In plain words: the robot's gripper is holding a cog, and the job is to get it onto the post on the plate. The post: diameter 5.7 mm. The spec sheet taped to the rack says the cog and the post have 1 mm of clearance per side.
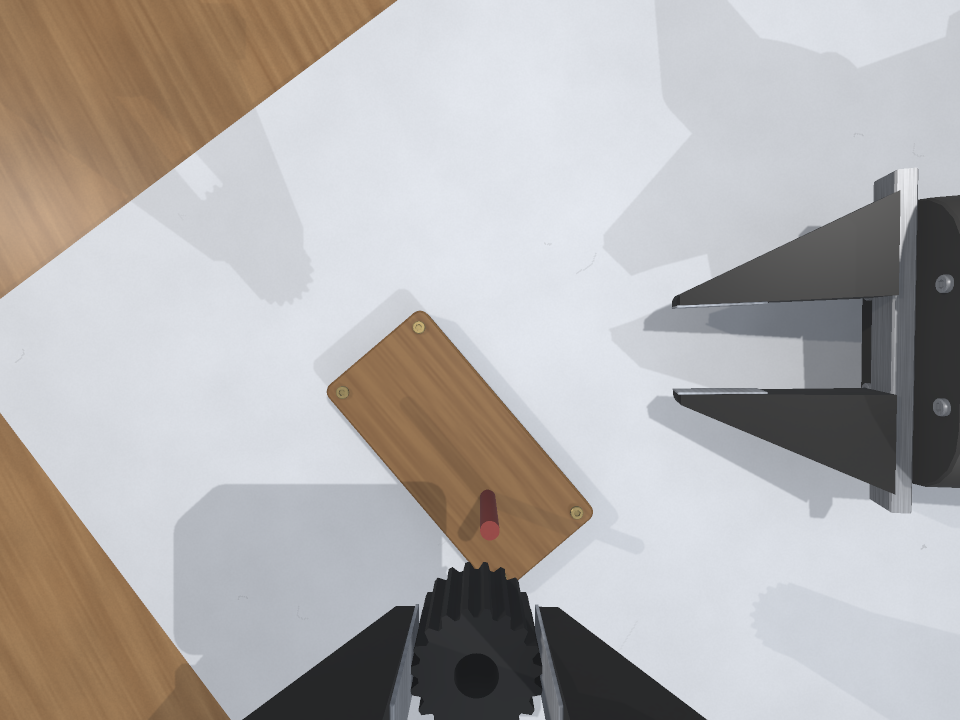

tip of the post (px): x=489, y=530
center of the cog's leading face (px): x=476, y=616
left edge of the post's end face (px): x=480, y=531
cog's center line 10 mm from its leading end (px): x=476, y=644
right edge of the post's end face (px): x=499, y=530
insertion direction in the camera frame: [0.00, 0.00, 1.00]
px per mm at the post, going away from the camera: 3.4
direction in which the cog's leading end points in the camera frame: [0.00, 0.00, 1.00]
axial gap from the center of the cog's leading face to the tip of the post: 39.9 mm

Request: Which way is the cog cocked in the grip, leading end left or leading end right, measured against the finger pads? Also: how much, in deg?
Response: 0 degrees

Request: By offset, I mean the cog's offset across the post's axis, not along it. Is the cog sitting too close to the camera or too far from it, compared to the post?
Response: Too far

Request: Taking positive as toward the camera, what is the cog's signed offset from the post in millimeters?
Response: -3.6 mm
